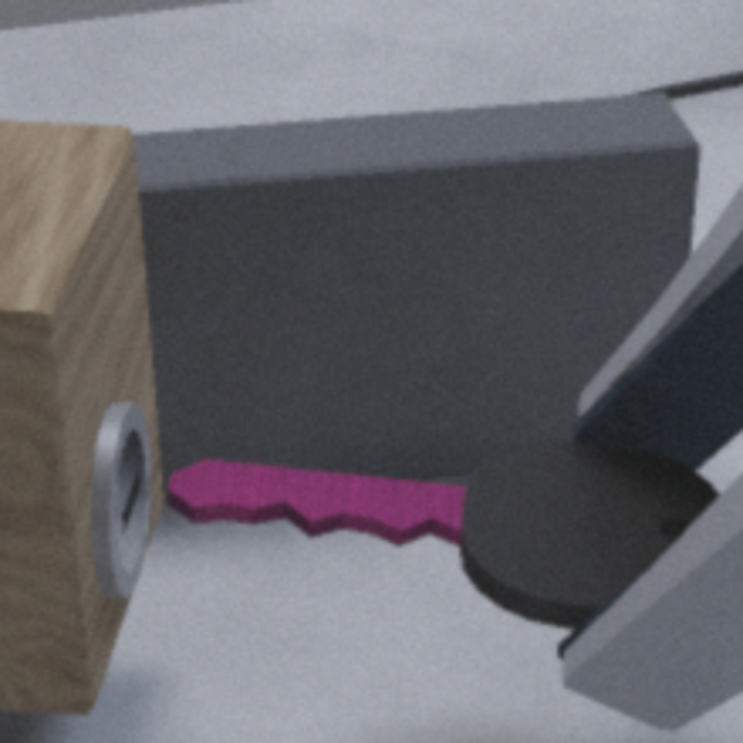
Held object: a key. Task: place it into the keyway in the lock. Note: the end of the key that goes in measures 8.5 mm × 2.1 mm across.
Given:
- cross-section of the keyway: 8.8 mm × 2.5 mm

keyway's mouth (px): [131, 501]
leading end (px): [170, 489]
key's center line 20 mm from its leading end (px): [367, 510]
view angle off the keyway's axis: 78°
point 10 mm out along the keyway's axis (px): [228, 507]
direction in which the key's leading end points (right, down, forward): [-0.99, -0.10, 0.00]
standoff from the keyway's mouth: 4.1 mm
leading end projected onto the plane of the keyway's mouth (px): [130, 487]
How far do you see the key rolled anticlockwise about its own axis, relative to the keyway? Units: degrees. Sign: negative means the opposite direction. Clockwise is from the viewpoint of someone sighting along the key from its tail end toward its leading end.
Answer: 3
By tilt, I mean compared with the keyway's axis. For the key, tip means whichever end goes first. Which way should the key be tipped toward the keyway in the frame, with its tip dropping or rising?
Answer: dropping
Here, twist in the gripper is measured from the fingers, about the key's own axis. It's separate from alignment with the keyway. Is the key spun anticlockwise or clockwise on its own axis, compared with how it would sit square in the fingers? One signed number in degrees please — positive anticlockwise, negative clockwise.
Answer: -13
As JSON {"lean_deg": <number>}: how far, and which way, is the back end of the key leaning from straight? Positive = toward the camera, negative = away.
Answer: {"lean_deg": -4}
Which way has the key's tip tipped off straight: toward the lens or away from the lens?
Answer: Toward the lens, by 4°.
